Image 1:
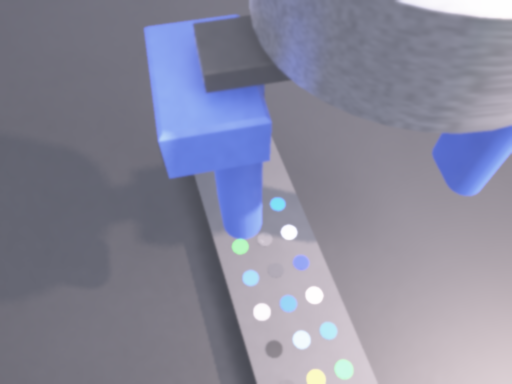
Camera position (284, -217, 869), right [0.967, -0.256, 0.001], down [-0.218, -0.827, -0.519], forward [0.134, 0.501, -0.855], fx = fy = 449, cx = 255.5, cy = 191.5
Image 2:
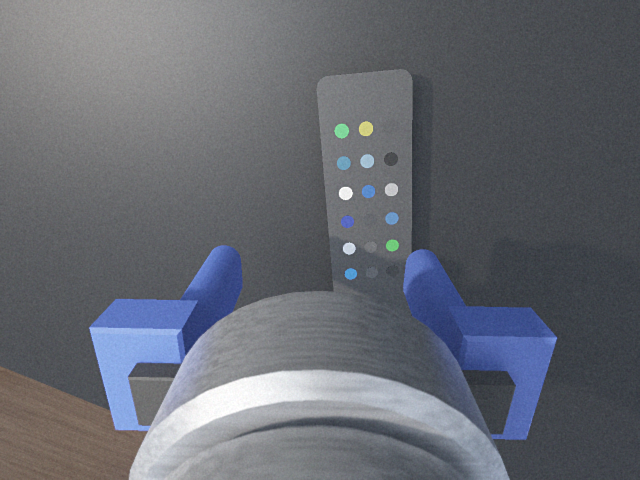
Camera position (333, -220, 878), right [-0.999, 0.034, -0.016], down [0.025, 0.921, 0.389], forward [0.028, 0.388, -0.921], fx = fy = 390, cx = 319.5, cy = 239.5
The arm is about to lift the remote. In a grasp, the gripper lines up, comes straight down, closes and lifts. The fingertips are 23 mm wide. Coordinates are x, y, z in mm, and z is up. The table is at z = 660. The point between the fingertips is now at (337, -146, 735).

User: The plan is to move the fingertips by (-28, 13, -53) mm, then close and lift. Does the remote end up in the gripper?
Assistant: No

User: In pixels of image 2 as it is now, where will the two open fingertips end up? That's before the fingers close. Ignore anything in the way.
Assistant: (315, 245) and (436, 248)

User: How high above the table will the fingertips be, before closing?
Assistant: 22 mm
